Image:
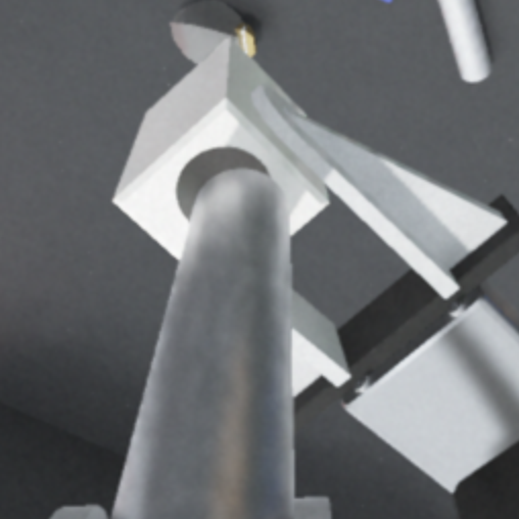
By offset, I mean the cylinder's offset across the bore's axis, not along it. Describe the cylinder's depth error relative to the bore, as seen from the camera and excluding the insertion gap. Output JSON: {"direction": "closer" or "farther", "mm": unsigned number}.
{"direction": "farther", "mm": 3.5}
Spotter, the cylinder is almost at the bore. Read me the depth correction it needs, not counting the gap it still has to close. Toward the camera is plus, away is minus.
+3.5 mm
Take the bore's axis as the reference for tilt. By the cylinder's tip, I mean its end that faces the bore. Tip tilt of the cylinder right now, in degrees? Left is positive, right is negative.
-3°
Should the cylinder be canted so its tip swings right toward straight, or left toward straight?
Left
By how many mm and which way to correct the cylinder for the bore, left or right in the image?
4.0 mm left
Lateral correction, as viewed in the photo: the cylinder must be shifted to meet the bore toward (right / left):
Left
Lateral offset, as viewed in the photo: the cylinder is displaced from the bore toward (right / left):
Right
